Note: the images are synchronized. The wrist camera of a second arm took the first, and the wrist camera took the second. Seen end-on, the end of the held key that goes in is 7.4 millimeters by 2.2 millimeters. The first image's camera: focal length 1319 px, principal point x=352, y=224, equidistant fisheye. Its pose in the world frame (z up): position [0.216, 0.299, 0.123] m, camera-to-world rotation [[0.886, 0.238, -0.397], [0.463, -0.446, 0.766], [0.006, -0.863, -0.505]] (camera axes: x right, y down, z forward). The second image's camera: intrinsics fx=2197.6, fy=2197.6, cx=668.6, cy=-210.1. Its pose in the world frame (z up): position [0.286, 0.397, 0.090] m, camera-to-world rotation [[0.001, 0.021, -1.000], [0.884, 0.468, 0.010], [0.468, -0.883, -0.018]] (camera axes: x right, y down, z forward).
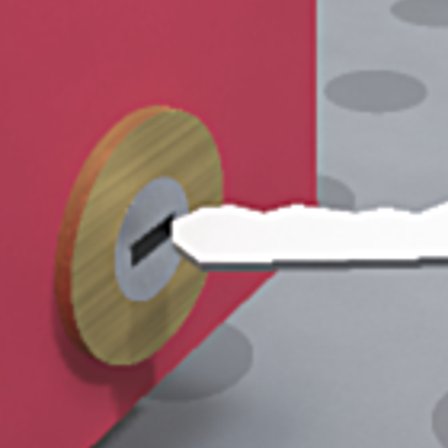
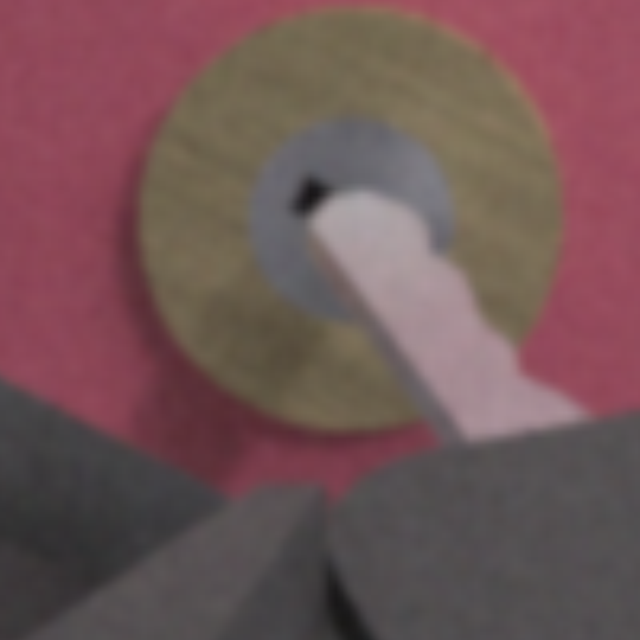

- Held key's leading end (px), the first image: x=174, y=236
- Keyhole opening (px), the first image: x=152, y=239
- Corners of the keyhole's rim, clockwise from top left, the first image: x=129, y=245, x=173, y=211, x=174, y=233, x=131, y=268
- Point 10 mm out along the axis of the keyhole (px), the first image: x=233, y=263
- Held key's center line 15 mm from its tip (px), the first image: x=319, y=233
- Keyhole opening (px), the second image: x=351, y=220
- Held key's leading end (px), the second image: x=350, y=210
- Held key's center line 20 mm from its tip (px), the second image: x=463, y=354
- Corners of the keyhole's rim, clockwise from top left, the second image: x=306, y=172, x=415, y=230, x=395, y=267, x=287, y=210
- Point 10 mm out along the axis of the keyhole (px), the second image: x=327, y=255
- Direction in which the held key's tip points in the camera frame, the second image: [-0.44, -0.24, 0.87]
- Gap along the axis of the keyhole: 3.0 mm
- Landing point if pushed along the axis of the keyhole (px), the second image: x=357, y=200
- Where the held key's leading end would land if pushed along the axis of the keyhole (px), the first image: x=150, y=229
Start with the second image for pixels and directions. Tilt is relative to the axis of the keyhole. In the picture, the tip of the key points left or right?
left
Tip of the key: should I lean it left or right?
Right.
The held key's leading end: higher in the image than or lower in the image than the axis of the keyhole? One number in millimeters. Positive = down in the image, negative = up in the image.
-1.3
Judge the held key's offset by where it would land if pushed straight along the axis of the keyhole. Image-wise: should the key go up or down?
Down
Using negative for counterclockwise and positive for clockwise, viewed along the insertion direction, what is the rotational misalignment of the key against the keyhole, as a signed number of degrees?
-27°
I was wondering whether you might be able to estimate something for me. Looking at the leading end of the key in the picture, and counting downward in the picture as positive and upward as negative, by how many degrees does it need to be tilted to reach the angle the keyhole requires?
+13°
